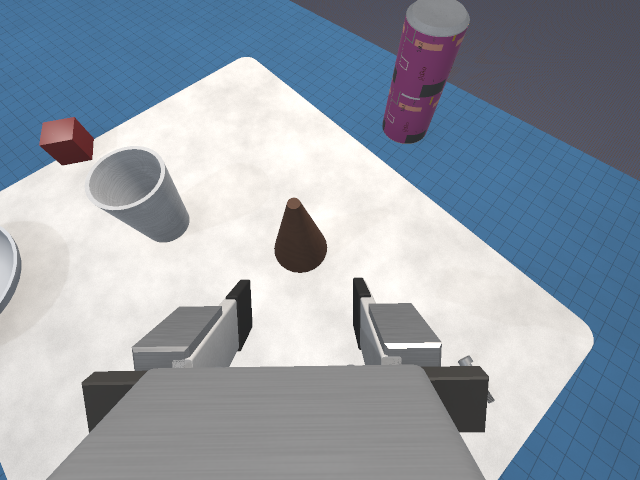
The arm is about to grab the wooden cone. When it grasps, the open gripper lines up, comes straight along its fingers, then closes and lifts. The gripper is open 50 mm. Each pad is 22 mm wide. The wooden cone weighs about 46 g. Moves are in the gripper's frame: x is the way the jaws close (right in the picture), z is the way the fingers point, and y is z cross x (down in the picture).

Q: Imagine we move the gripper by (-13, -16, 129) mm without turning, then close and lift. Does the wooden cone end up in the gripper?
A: Yes

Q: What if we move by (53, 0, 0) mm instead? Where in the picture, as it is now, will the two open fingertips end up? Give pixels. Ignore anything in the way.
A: (359, 301) and (460, 300)

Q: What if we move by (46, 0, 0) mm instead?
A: (345, 302) and (446, 300)

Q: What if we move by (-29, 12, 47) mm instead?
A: (222, 296) and (300, 295)

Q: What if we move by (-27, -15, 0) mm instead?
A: (194, 275) and (296, 273)

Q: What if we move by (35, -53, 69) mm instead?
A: (320, 191) and (394, 189)

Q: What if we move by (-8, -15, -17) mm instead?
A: (223, 285) and (337, 283)

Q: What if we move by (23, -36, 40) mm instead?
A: (300, 221) and (384, 220)

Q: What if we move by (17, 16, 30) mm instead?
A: (291, 310) and (375, 309)
